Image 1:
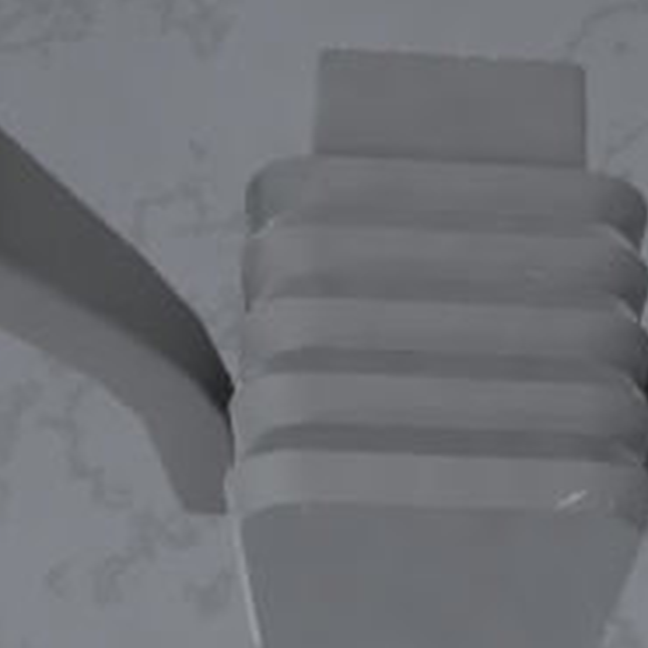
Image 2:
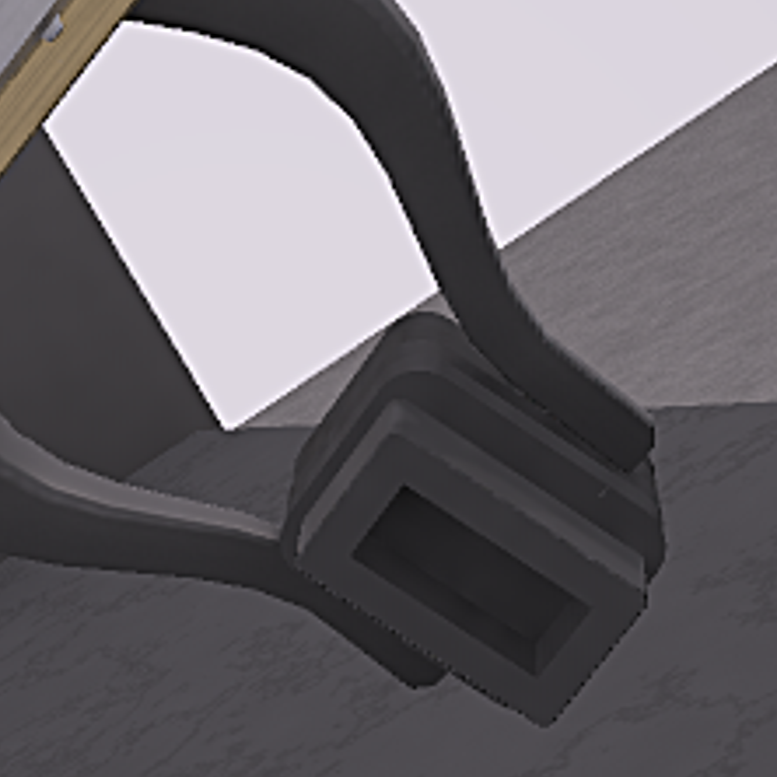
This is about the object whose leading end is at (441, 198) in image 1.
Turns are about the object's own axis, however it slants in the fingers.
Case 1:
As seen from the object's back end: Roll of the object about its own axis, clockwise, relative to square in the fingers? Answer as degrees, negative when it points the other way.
5
